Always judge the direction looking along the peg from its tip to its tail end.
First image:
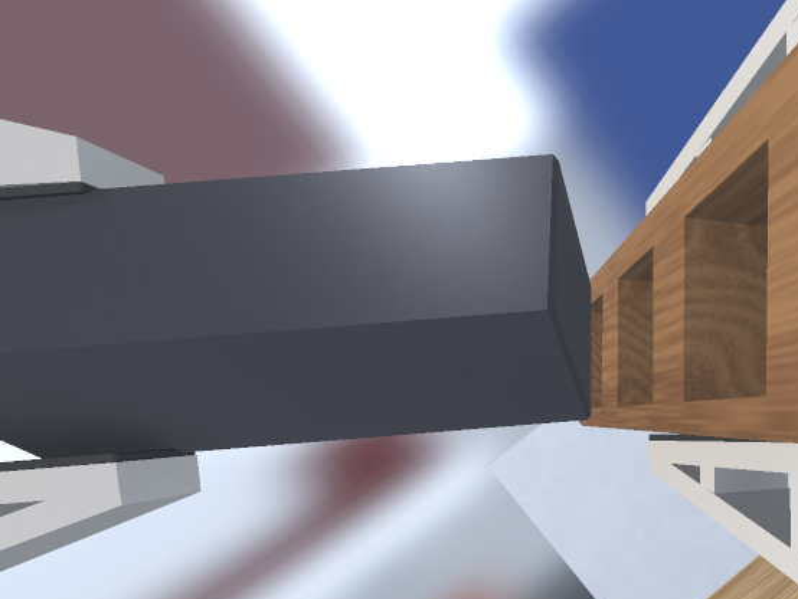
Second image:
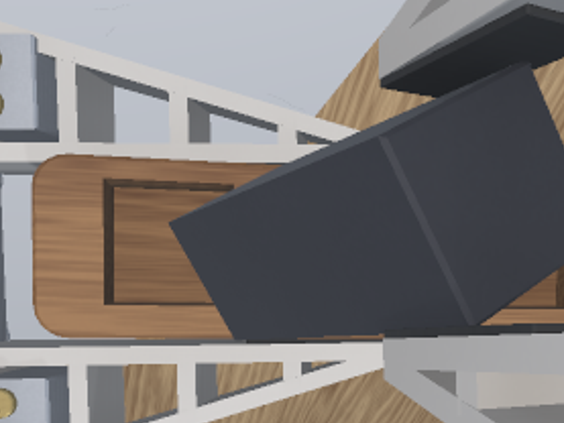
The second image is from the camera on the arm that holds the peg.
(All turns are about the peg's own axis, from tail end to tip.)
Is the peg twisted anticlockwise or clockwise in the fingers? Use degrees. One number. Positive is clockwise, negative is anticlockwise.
30
